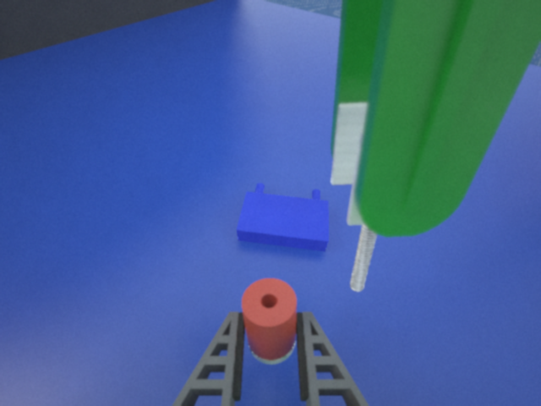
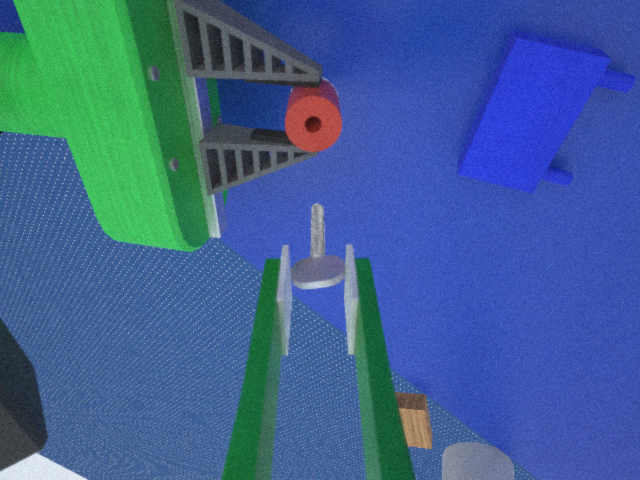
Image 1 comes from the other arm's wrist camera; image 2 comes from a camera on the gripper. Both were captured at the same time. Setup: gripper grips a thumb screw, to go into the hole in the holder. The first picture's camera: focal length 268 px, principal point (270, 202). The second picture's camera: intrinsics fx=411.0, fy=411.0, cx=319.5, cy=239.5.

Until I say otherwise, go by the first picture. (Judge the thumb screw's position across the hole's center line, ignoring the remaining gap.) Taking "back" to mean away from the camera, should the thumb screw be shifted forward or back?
forward

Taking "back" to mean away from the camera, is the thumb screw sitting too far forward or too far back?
too far back

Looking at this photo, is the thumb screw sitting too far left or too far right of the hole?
It's sitting too far right.

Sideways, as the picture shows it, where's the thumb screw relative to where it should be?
Too far right
